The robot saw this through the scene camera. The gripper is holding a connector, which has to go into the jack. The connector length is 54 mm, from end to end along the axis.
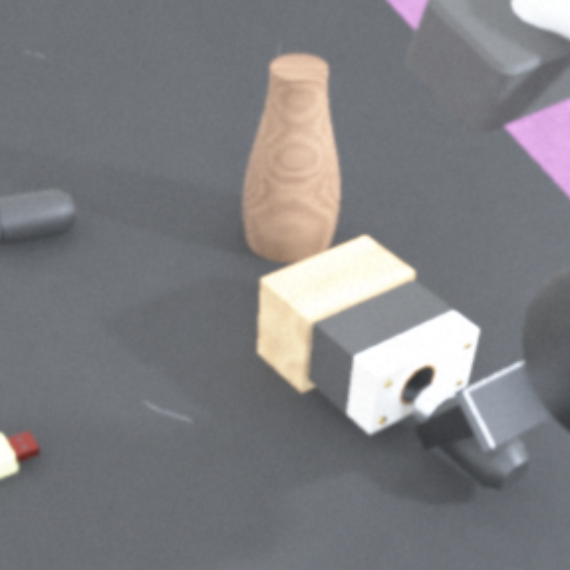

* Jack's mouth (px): (418, 383)
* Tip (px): (424, 396)
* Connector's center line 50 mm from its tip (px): (507, 469)
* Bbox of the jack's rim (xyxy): [400, 365, 434, 402]
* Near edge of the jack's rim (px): (409, 376)
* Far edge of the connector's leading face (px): (428, 400)
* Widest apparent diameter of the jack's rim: 45 px
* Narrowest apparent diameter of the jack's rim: 22 px
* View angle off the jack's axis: 60 degrees
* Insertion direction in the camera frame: [-0.55, -0.61, 0.57]
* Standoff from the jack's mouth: 5.2 mm
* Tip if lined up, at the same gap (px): (426, 390)
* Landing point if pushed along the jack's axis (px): (415, 390)

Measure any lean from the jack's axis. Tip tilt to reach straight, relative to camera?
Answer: 5° away from the camera.
